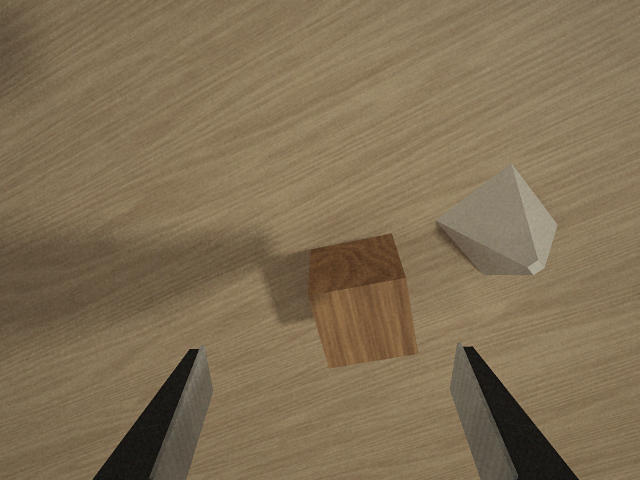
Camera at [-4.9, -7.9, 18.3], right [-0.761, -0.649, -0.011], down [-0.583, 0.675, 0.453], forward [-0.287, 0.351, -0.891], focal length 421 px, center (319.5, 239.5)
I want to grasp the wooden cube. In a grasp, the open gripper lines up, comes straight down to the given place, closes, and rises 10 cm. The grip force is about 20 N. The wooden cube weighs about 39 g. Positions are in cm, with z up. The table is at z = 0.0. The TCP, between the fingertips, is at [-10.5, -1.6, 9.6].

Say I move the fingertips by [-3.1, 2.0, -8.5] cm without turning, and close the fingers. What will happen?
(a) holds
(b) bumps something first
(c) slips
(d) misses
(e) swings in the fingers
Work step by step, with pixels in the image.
Open fingertips: [281, 297] and [417, 295]
Their height above the table: 1.1 cm
Way in: clear.
The fingers overlap it by 2.9 cm from their tips.
Width at the pads: 4.2 cm
Once gripped, the pads press on it about 5° from head-on.
Weight: about 39 g
Center of mass: [361, 298], 0.5 cm horizontally from the middle of where it's gripped
The pads can hold that.
Answer: a
